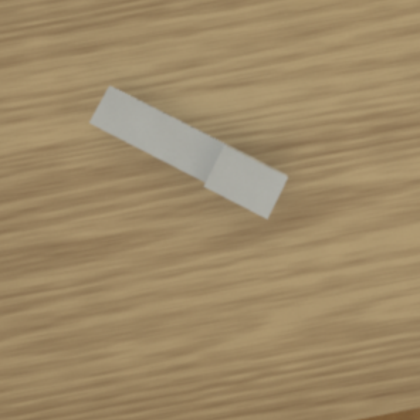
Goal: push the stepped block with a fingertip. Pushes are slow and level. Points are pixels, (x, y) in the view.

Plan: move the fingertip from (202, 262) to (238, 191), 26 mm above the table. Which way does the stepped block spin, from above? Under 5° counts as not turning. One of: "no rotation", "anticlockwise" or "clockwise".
anticlockwise
